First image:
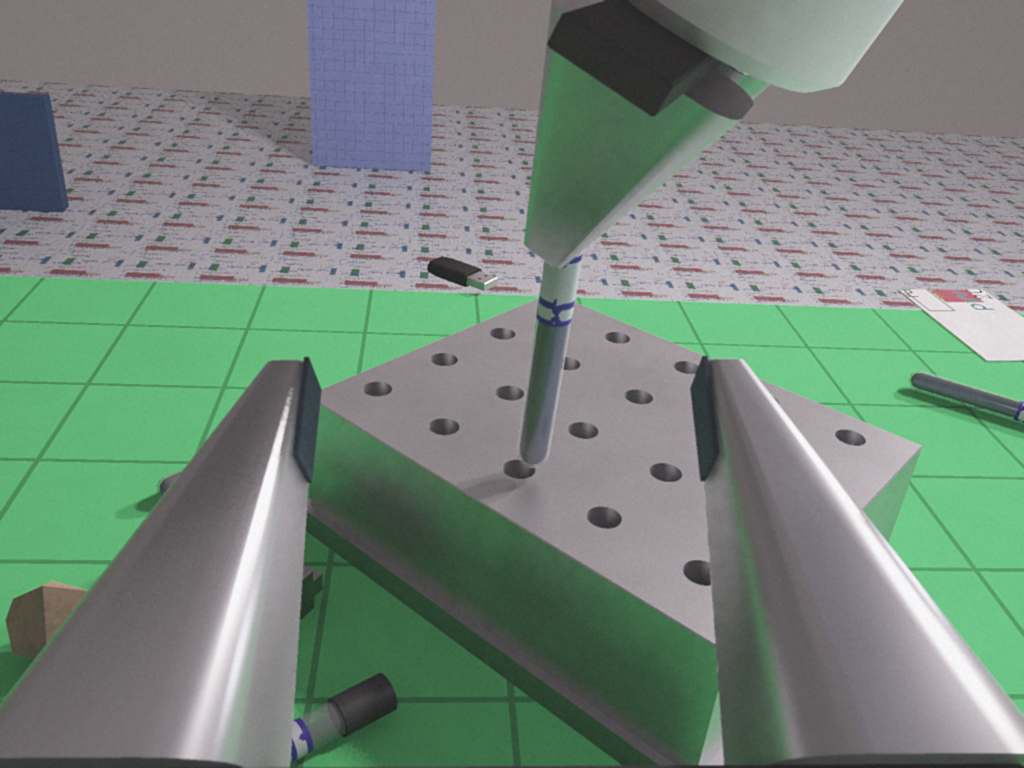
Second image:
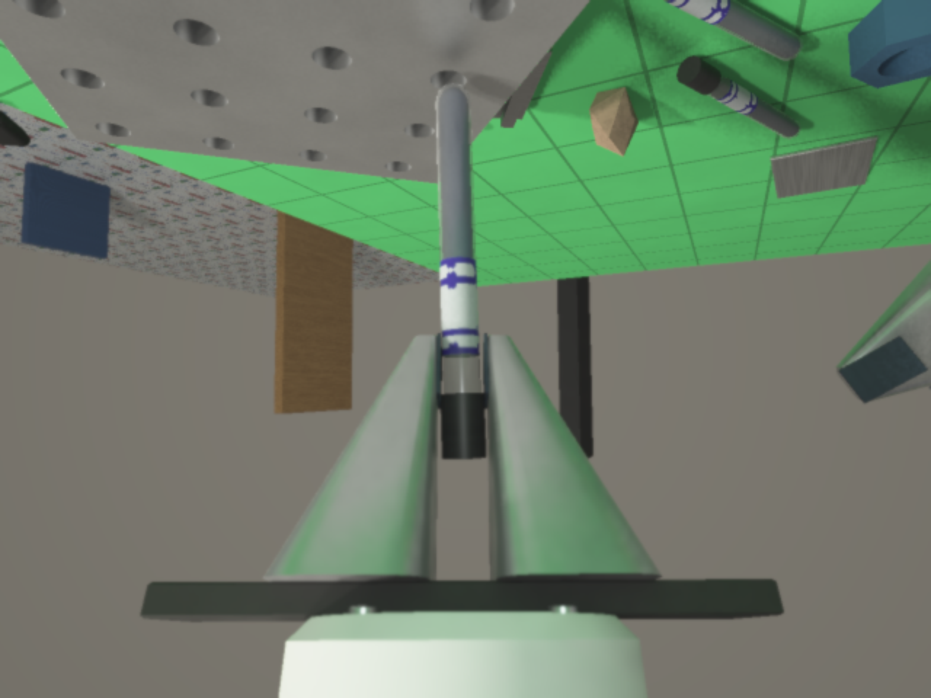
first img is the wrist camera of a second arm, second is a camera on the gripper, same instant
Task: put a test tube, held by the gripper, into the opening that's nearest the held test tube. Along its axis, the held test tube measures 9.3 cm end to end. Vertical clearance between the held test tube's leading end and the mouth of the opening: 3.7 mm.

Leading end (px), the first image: [531, 464]
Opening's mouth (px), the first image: [519, 469]
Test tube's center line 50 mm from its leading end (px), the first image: [556, 303]
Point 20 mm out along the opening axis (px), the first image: [524, 408]
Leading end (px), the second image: [452, 86]
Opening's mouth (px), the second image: [448, 80]
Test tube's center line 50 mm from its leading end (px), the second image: [458, 278]
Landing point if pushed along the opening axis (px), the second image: [452, 72]
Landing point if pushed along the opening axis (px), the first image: [529, 475]
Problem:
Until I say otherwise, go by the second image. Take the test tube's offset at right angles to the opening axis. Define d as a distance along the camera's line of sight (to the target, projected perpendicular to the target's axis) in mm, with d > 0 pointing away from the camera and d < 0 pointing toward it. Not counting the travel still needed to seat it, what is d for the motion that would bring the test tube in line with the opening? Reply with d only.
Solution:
3.8
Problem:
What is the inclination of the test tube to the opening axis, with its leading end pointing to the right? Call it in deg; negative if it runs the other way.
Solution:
-1
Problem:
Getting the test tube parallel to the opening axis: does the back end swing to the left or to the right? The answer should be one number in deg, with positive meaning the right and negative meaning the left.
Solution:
-1
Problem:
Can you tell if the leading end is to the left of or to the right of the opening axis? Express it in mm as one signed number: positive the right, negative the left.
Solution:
1.1
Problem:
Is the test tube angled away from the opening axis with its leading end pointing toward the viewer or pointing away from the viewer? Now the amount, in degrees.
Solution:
Away, 3°
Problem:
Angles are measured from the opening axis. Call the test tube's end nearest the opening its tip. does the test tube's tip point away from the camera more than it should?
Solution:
yes
